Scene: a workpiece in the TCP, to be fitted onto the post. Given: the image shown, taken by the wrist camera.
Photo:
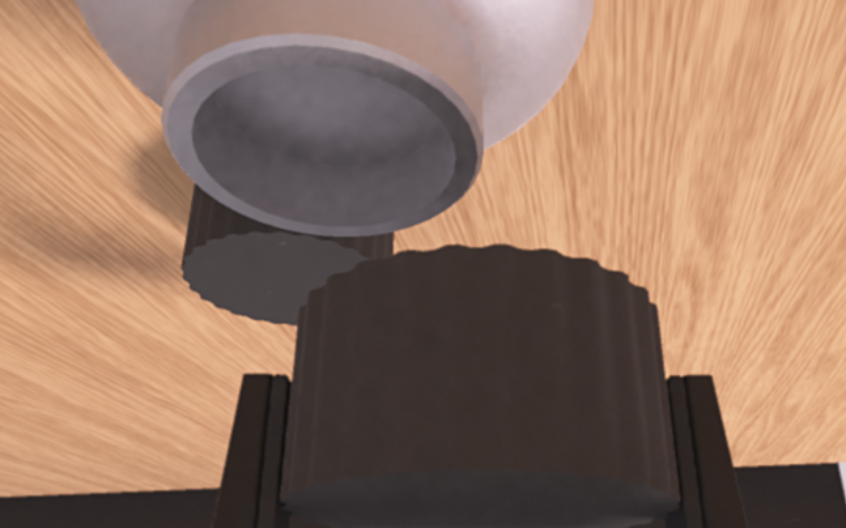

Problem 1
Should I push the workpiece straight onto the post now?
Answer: Not yet. Move the workpiece 23.7 mm to the left and 7.2 mm nearer to the camera. Then push it straight on.
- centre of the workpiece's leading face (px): (476, 332)
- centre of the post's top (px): (326, 159)
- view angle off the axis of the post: 54°
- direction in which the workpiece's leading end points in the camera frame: [0.01, -0.92, 0.39]
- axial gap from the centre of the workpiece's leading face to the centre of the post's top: 25.2 mm
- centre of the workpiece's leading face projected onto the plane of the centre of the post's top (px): (474, 192)
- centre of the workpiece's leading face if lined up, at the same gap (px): (314, 307)
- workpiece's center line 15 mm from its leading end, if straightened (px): (478, 428)
